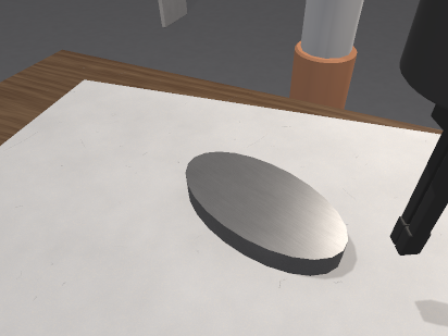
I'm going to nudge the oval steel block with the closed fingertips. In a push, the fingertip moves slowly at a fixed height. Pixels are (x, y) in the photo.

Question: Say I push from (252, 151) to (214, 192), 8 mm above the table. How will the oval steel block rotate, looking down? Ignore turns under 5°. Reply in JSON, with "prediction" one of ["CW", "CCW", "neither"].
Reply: {"prediction": "CCW"}
